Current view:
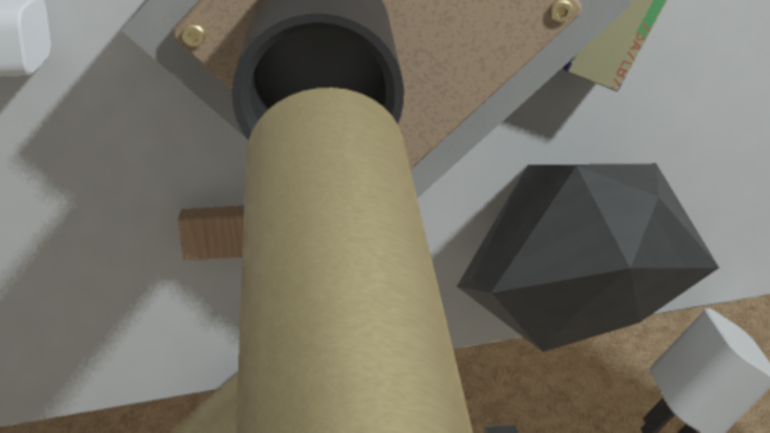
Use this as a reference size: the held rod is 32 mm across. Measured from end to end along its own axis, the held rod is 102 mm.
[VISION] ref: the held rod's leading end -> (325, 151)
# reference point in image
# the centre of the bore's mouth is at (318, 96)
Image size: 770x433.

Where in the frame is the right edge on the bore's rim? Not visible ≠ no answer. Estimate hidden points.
(386, 97)
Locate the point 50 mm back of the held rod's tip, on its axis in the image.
(342, 332)
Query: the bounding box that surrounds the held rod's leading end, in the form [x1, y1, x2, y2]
[255, 91, 393, 207]
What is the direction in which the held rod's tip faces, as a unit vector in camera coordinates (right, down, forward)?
[-0.06, -0.47, 0.88]
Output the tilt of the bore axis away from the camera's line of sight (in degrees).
21°
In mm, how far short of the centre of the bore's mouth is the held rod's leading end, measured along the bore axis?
31 mm
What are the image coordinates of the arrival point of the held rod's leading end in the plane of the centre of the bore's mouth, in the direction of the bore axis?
(325, 97)
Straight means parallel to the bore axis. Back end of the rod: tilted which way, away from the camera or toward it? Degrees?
Away from the camera, 10°
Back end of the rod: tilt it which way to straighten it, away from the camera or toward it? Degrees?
Toward the camera, 10°
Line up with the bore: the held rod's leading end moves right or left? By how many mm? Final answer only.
Left, 2 mm
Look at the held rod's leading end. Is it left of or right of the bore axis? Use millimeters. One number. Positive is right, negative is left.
2
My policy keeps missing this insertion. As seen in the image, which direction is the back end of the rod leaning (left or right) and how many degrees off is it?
Right, 4 degrees
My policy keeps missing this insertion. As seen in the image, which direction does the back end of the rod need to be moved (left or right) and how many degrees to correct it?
Left, 4 degrees
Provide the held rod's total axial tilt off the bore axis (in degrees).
10°
